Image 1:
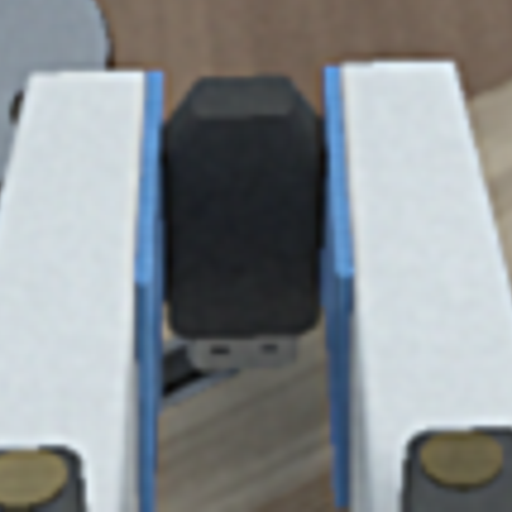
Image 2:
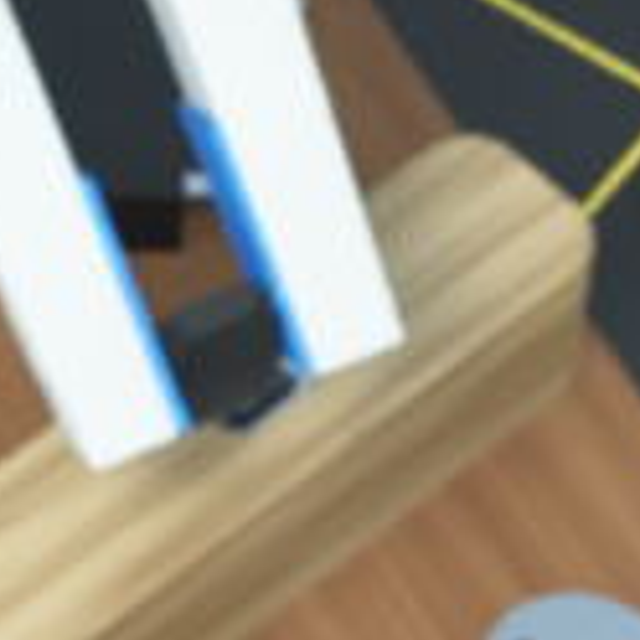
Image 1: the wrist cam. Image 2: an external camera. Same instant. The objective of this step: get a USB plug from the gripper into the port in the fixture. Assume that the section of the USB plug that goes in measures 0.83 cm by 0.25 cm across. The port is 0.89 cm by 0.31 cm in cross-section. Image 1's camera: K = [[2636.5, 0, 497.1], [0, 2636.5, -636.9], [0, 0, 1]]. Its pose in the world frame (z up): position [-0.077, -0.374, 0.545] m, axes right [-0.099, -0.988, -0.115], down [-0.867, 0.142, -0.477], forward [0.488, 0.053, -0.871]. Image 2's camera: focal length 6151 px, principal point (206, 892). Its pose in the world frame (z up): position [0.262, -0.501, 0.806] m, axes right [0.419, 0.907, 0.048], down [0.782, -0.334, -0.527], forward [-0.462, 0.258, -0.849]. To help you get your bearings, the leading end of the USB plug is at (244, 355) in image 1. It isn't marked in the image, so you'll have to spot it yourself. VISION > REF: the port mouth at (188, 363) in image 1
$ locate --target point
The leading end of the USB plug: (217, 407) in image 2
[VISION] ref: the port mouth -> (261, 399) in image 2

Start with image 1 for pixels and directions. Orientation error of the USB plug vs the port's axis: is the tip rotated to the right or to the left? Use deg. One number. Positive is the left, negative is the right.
10
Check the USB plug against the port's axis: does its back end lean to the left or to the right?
Right
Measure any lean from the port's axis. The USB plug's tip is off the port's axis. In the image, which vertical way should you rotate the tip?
Up
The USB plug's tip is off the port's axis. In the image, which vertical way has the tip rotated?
Down
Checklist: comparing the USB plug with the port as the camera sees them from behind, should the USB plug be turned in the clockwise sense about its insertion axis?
No
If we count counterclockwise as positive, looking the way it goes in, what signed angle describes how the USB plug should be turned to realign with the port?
20°
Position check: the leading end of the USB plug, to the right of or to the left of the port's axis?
Right
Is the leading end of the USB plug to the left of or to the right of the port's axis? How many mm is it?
Right, 4.6 mm
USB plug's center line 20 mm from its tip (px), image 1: (243, 215)
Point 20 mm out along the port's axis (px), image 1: (126, 322)
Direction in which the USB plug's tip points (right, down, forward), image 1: [-0.06, 0.75, 0.66]
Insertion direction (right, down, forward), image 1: [0.12, 0.48, 0.87]
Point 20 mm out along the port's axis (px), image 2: (273, 270)
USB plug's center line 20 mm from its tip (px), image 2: (217, 353)
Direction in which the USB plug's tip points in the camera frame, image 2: [0.00, 0.17, 0.99]
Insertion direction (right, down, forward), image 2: [-0.05, 0.53, 0.85]
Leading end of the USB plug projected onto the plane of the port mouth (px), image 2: (217, 414)
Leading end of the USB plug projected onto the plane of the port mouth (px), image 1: (247, 357)
